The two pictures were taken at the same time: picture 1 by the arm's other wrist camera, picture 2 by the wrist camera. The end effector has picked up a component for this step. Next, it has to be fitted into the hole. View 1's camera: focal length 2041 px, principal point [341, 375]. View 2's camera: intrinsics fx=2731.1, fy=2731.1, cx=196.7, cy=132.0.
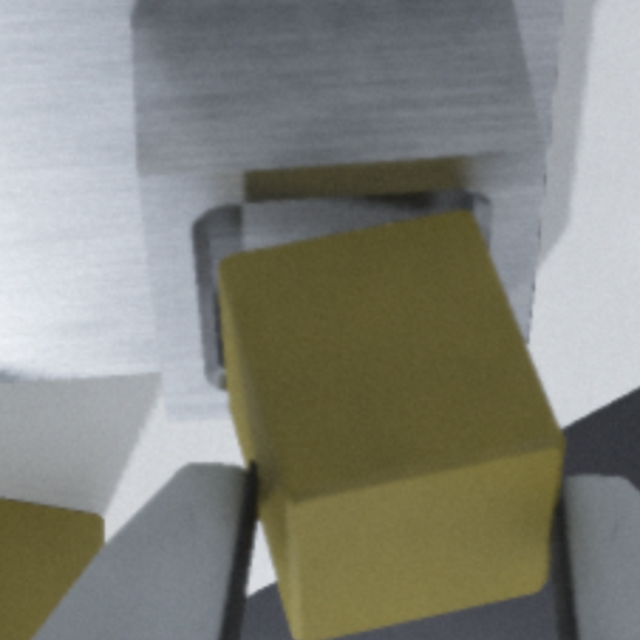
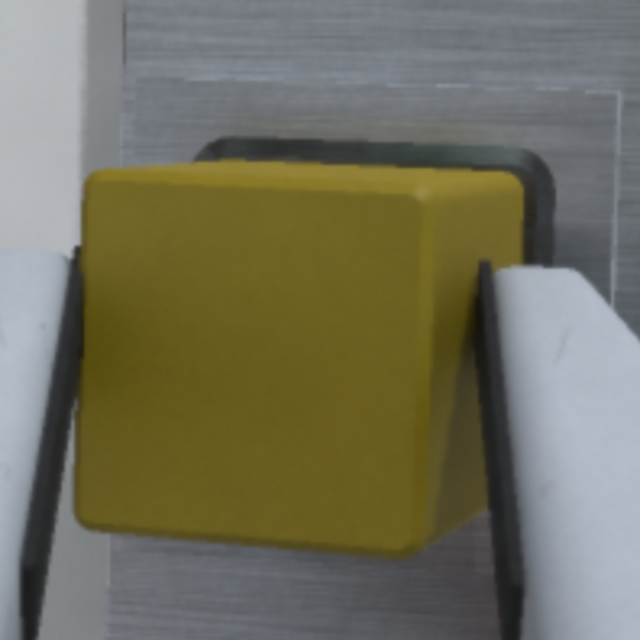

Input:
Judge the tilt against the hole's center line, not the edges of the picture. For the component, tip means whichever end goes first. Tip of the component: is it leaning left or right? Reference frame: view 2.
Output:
Right.
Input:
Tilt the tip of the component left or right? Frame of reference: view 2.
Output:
Left
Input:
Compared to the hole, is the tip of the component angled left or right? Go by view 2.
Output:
Right.
